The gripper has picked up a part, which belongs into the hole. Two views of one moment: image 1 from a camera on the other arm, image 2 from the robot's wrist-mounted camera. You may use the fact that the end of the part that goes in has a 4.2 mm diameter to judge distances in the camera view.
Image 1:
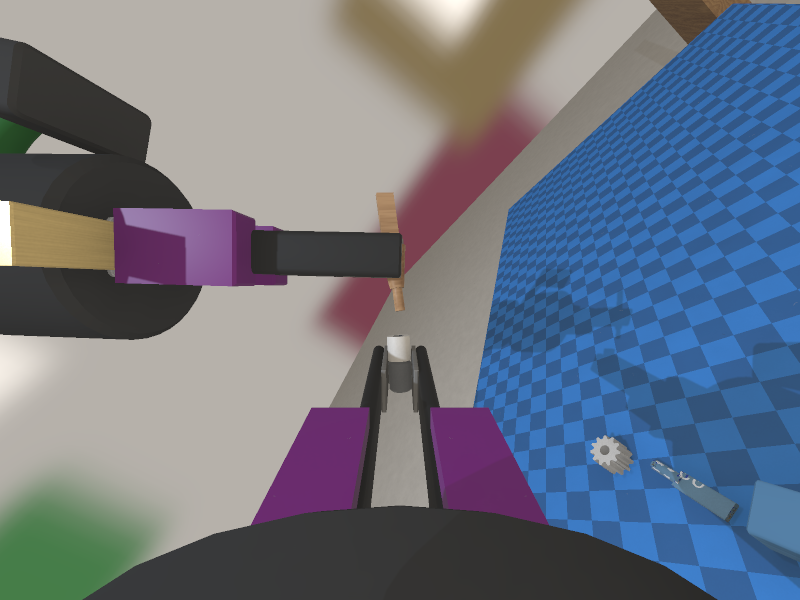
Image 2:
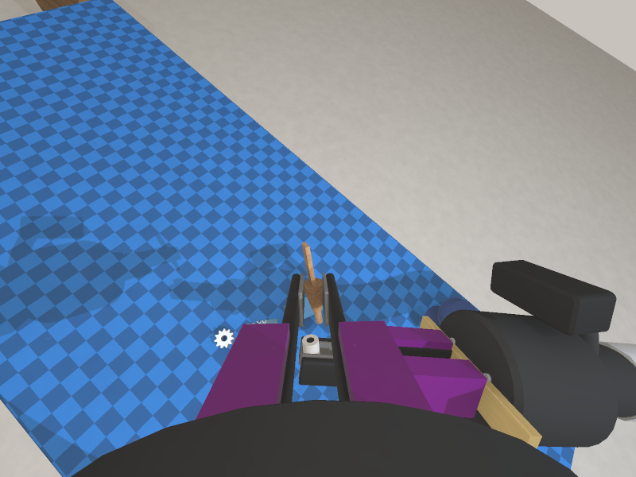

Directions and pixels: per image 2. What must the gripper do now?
Swing the part's tail end 4° right and 5° away from the camera, pivoting on its tip. Move the part 6.6 mm left and 1.5 mm toward the camera. Then slide it straight in.

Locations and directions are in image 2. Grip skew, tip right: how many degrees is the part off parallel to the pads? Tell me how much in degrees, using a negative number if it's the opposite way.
8
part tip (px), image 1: (400,310)
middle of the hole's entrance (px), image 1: (398,335)
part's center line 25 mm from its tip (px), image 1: (392,253)
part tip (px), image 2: (319,321)
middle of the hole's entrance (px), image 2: (310,339)
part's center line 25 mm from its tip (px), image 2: (313,287)
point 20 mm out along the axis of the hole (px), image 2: (307,311)
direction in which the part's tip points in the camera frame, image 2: [0.14, 0.92, 0.37]
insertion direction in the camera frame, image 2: [0.08, 0.95, 0.29]
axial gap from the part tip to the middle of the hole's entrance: 11.2 mm
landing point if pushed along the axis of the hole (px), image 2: (320,337)
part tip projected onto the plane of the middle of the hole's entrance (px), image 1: (401,337)

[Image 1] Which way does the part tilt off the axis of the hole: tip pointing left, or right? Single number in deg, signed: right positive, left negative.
5

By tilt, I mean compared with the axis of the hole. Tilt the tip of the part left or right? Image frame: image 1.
Left

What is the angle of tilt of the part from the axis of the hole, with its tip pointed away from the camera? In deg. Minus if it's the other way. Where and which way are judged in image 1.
-4

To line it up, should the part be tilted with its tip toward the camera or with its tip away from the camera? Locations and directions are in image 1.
Tilt it 4° with its tip away from the camera.
